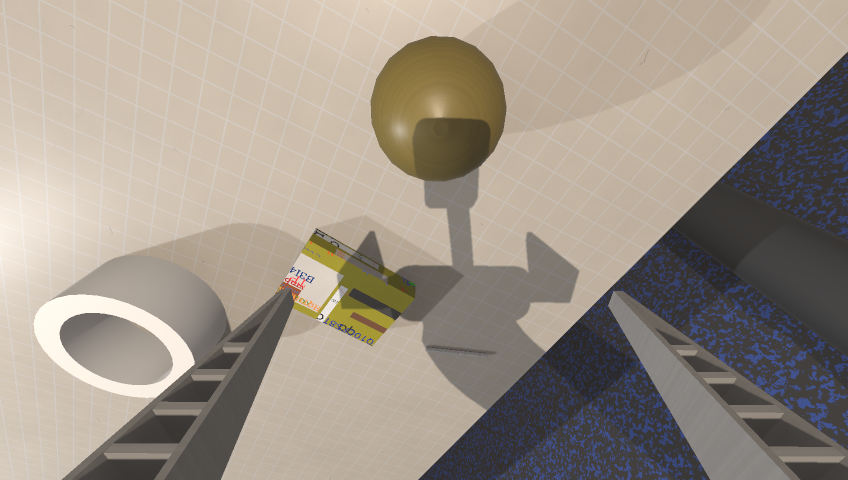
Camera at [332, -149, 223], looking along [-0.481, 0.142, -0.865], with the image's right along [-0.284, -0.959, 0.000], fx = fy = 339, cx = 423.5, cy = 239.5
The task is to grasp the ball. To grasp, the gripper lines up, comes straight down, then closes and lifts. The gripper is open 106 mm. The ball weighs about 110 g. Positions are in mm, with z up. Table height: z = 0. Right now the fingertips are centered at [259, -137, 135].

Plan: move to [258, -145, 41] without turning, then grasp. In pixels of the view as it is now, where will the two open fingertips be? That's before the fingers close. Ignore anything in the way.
[361, 188] and [547, 189]

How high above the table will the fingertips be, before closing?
41 mm

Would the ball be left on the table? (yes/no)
yes

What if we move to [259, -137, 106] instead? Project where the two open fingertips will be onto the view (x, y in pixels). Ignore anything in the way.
[316, 250] and [577, 252]

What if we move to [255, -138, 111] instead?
[319, 266] and [584, 268]

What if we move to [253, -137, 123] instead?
[311, 287] and [595, 289]

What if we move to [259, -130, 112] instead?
[296, 262] and [564, 264]
